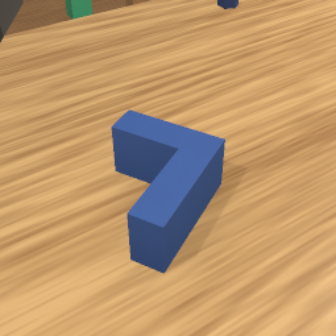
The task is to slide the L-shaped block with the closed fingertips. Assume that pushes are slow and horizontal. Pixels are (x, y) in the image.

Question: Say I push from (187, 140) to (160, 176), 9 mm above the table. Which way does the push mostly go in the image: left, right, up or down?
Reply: down

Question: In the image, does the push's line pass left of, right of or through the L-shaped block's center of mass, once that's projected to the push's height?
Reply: Left of it

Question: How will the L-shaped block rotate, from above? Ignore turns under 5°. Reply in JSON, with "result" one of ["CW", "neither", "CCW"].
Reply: {"result": "CCW"}
